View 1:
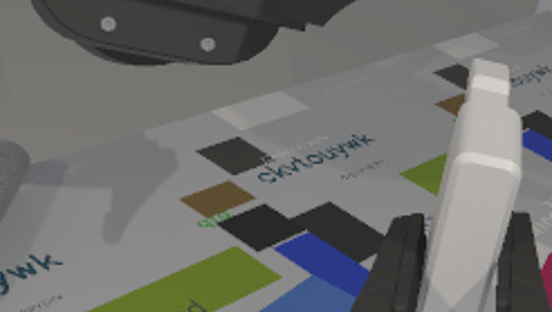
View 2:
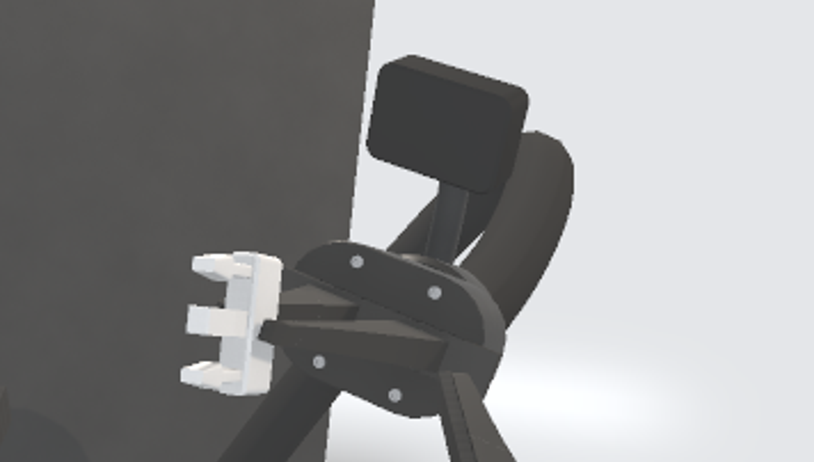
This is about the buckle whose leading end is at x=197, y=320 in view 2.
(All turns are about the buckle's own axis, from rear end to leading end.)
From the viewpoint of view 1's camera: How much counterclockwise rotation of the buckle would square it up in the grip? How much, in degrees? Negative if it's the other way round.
+16.1
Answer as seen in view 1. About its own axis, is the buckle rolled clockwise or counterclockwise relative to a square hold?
clockwise
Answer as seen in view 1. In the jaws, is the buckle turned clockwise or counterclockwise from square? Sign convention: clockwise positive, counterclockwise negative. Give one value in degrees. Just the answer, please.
+16.1
